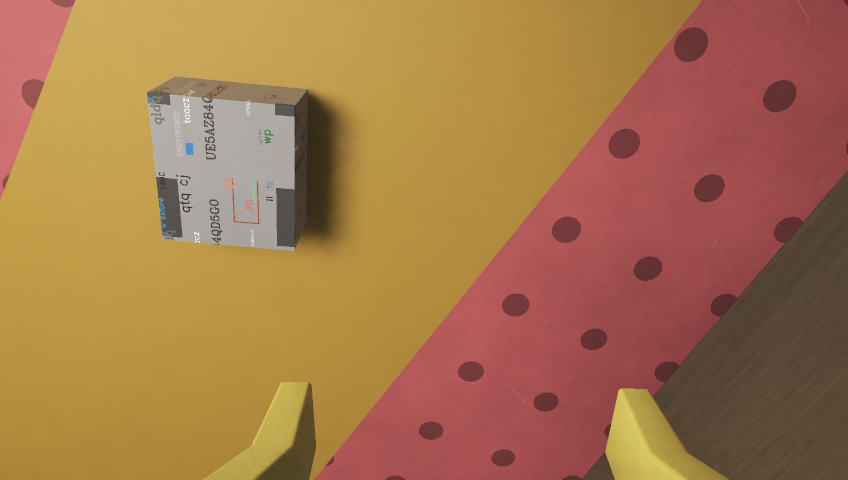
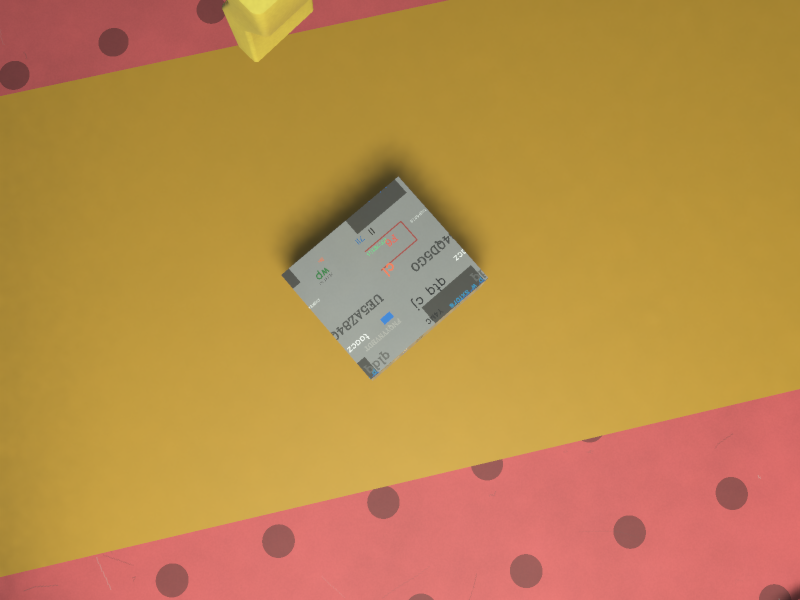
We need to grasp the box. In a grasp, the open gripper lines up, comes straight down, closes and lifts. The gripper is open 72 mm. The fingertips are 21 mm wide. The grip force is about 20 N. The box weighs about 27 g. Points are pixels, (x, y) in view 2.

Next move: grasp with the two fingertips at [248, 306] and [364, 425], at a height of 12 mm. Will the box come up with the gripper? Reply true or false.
false
